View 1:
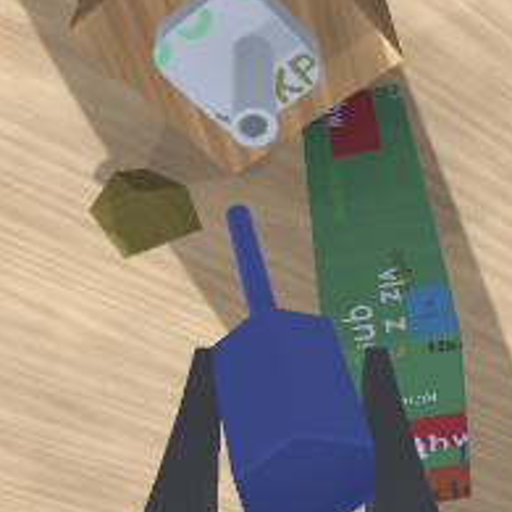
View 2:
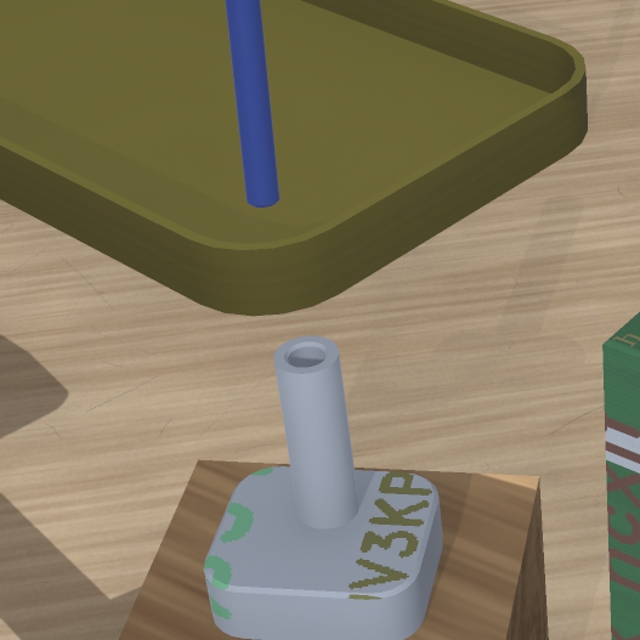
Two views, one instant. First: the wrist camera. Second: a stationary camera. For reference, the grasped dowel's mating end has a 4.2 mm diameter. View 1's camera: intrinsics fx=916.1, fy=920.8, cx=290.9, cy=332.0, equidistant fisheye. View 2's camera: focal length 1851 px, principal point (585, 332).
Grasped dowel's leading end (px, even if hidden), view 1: (237, 214)
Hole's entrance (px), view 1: (253, 127)
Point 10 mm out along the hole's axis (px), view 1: (254, 159)
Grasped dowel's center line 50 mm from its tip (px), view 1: (295, 432)
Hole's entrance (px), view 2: (306, 354)
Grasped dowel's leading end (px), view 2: (263, 203)
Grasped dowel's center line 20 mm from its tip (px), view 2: (247, 48)
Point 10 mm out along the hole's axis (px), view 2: (297, 292)
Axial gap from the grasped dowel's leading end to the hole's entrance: 25.0 mm
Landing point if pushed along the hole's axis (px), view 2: (287, 363)
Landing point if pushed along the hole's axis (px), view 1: (237, 127)
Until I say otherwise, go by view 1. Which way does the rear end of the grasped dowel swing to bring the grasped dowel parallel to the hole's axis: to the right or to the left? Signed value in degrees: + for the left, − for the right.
8
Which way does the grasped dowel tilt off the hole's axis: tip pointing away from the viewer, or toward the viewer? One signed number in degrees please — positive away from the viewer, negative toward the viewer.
8
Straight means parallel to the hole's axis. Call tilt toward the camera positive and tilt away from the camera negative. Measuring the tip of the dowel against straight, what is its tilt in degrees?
-8°
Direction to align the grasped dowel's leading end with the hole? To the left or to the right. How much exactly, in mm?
Right, 3.0 mm
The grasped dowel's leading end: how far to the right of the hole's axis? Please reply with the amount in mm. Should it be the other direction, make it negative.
-3.0
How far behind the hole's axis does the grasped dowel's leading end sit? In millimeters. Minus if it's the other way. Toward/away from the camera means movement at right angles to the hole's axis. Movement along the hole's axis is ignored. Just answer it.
-0.1
